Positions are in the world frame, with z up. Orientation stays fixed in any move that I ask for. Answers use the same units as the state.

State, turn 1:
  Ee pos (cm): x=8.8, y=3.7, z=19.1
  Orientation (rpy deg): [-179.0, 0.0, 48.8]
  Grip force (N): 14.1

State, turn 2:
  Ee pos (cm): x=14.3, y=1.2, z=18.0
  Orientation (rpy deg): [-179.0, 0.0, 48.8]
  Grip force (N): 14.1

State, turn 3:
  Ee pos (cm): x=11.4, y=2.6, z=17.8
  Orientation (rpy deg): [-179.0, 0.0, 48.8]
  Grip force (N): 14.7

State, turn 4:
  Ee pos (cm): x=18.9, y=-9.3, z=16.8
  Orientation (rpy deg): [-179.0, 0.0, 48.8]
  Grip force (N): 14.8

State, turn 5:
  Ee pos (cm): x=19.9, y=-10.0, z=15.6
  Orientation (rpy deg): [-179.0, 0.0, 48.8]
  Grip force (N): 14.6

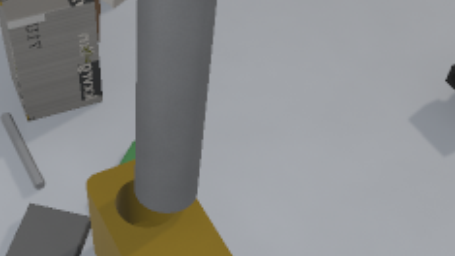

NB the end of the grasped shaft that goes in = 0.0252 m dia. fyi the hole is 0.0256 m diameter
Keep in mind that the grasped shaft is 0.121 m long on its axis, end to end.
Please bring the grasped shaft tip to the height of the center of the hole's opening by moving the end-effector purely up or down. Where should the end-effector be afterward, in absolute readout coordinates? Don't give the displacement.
x=19.9, y=-10.0, z=15.2
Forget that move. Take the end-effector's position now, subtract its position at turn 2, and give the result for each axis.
x=5.6, y=-11.2, z=-2.4
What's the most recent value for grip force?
14.6 N
